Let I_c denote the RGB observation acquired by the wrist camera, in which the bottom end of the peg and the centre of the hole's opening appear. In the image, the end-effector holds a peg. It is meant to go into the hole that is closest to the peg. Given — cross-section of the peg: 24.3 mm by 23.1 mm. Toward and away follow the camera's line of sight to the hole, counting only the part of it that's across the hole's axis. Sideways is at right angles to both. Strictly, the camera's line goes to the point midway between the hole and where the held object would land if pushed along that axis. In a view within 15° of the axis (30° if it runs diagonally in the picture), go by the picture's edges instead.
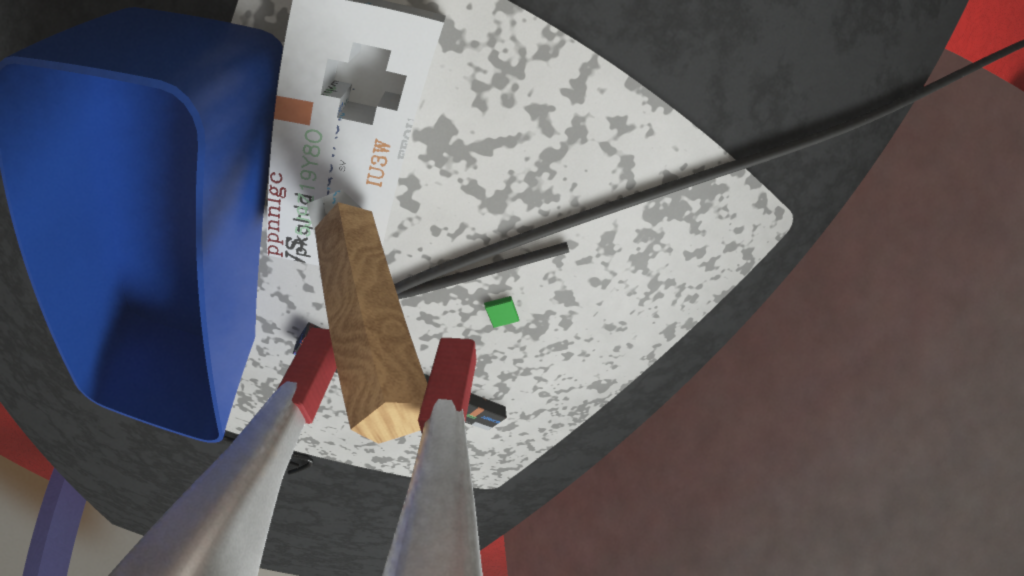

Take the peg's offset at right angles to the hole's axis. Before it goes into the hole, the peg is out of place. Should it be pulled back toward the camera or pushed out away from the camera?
Pushed out
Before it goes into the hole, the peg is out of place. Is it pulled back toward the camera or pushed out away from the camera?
Pulled back
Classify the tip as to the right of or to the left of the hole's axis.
right
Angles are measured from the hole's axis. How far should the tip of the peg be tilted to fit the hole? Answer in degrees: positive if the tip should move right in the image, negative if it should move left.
+18.4°
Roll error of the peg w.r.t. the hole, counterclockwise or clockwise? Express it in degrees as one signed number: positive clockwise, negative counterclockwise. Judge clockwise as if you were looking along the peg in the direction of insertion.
-20.9
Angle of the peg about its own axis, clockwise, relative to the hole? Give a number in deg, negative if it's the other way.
-20.9
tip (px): [345, 226]
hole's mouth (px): [337, 219]
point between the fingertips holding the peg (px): [389, 344]
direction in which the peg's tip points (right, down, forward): [-0.39, -0.70, 0.59]
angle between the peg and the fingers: 30.1 degrees
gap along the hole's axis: 7.9 mm
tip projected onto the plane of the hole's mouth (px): [349, 216]
